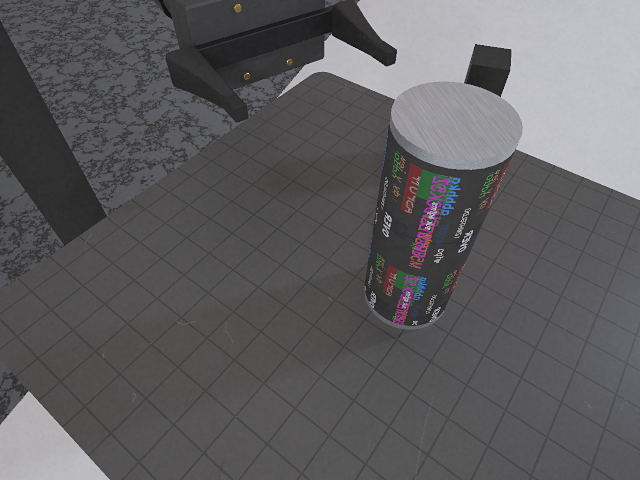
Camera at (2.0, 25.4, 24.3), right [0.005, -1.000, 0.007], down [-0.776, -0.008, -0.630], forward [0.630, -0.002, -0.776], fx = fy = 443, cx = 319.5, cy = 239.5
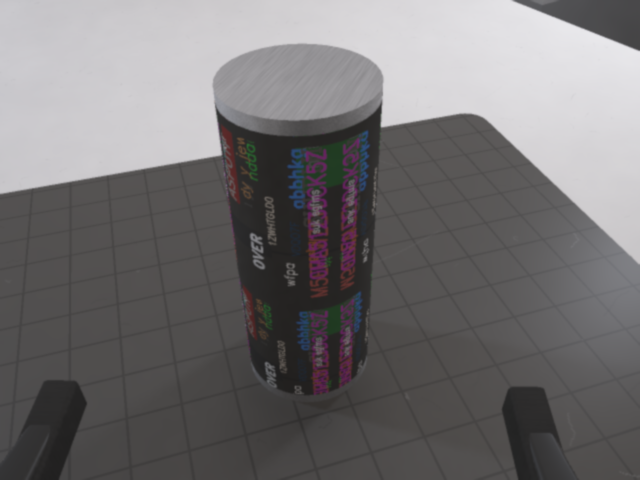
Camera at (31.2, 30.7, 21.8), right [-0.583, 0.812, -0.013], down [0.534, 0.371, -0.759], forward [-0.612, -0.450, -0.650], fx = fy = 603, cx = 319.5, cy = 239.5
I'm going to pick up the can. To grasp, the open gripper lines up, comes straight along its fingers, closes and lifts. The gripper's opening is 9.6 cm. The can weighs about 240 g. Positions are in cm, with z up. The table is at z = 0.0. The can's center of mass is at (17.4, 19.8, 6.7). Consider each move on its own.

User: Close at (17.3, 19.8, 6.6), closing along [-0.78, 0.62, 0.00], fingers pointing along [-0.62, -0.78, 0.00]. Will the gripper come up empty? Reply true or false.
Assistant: false

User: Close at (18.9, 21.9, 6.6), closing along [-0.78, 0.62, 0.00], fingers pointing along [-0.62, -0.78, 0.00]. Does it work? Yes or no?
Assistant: No

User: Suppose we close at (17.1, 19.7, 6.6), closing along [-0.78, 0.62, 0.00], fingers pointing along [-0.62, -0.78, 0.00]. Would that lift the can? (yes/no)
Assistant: yes

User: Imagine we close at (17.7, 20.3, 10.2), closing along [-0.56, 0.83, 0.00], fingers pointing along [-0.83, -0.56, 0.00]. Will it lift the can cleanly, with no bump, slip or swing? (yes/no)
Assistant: yes

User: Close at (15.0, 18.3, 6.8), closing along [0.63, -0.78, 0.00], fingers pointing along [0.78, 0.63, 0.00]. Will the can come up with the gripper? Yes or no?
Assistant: No

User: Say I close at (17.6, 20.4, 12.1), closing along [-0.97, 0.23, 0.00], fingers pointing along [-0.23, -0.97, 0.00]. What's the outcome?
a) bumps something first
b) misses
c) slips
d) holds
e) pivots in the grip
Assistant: d

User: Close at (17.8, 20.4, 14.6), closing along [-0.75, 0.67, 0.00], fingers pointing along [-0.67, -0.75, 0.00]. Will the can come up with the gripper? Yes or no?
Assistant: No
